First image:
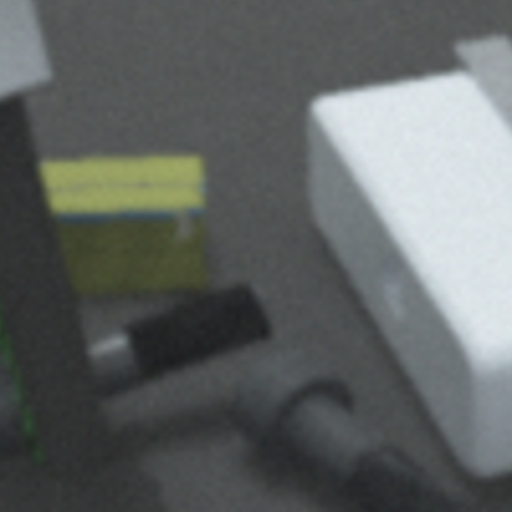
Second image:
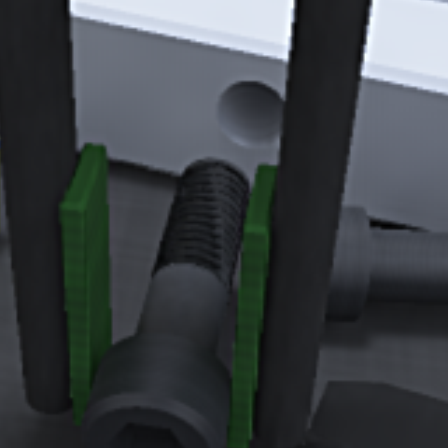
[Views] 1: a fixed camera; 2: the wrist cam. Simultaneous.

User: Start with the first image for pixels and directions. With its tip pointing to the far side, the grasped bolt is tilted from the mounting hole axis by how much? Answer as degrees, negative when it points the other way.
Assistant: 1
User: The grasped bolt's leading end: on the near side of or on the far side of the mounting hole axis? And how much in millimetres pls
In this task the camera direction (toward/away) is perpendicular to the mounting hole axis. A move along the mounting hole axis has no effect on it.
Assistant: Far side, 0.3 mm
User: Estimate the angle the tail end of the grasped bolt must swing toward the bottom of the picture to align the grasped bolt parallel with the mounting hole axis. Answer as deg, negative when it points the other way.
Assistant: -9
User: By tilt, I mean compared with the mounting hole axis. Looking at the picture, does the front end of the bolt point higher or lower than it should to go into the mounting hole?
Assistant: higher
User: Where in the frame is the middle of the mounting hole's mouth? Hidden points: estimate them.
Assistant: (391, 283)
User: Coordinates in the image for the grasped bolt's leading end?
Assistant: (259, 309)
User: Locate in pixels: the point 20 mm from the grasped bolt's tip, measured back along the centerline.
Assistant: (134, 354)
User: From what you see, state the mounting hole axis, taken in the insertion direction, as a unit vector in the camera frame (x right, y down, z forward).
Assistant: [0.95, -0.20, 0.23]
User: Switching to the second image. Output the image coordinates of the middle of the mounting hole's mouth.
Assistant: (251, 114)
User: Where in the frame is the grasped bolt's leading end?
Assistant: (215, 186)
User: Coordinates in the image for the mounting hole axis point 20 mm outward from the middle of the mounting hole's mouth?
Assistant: (218, 184)
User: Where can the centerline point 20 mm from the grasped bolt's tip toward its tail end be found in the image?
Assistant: (189, 288)
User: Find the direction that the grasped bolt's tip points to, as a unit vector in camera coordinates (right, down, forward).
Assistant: [0.20, -0.72, 0.66]
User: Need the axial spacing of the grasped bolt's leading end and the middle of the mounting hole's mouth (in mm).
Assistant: 20.7 mm
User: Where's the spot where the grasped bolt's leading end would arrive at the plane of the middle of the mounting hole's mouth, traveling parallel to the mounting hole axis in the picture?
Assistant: (250, 115)
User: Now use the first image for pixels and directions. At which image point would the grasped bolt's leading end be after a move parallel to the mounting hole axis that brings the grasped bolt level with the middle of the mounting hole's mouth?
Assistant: (391, 283)
